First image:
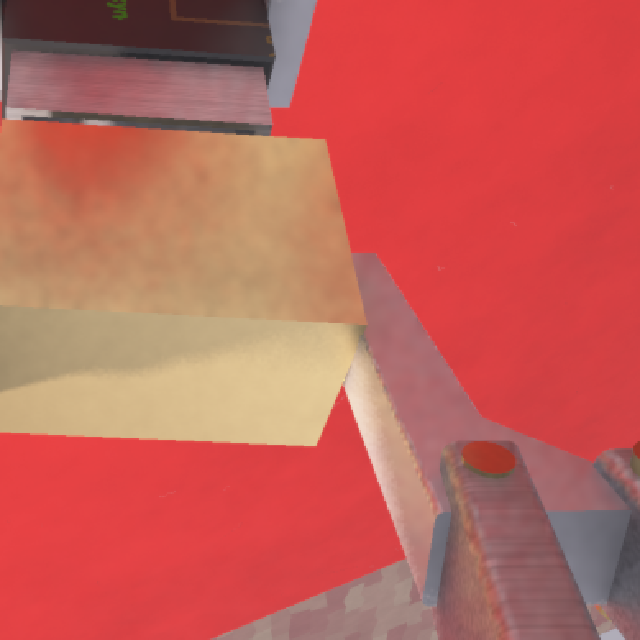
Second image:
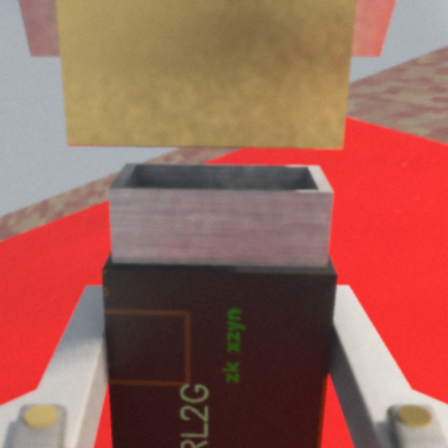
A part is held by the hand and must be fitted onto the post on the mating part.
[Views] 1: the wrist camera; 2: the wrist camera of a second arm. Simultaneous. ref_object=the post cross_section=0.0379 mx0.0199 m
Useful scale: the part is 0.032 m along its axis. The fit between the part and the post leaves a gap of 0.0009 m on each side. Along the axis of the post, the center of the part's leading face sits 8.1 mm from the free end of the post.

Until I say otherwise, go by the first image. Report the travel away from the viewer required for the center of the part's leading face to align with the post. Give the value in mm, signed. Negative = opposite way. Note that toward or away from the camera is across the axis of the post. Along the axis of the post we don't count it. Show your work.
The first image: leading end at (154, 196), post at (133, 168)
The second image: leading end at (206, 133), post at (221, 176)
Let g be the gap along the axis, d the offset away from the first image's camera, and s the offset to the right in the first image
s ≈ 2.9 mm
In the first image it looks 4.0 mm out along the axis: 0.68 g + 0.74 d - 0.01 s = 4.0
In the second image it looks 7.3 mm out along the axis: 0.97 g + 0.23 d - 0.03 s = 7.3
Solving: g = 8.1 mm, d = -2.0 mm
Final answer: 2.0
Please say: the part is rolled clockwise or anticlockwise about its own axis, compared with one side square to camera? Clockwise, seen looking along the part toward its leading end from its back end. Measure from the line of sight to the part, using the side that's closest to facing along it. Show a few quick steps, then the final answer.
Across its leading end, its midline runs from (1, 187) to (304, 205)
Square to the camera, that would run from (3, 203) to (307, 189)
So it's rolled about 8° clockwise
Final answer: clockwise
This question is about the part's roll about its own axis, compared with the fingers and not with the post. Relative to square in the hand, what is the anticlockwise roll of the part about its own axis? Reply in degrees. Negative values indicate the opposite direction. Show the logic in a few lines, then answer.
Across its leading end, its midline runs from (1, 187) to (304, 205)
Square in the fingers, that would run from (2, 198) to (307, 194)
So it's rolled about 6° clockwise
Final answer: -6
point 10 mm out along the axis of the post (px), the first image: (134, 216)
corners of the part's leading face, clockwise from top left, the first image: (2, 117), (325, 138), (286, 264), (1, 248)
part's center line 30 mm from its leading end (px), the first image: (162, 368)
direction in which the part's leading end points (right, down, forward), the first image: [0.00, -0.72, 0.69]
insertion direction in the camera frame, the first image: [0.00, -0.73, 0.68]
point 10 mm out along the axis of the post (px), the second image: (222, 120)
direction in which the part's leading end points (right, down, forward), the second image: [0.00, 0.92, 0.40]
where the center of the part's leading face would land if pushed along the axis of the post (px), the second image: (206, 179)
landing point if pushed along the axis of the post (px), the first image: (152, 157)
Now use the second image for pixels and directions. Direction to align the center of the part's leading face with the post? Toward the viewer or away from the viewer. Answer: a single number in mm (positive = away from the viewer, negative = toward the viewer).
2.2
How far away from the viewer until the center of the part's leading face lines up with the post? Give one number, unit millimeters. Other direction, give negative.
2.2
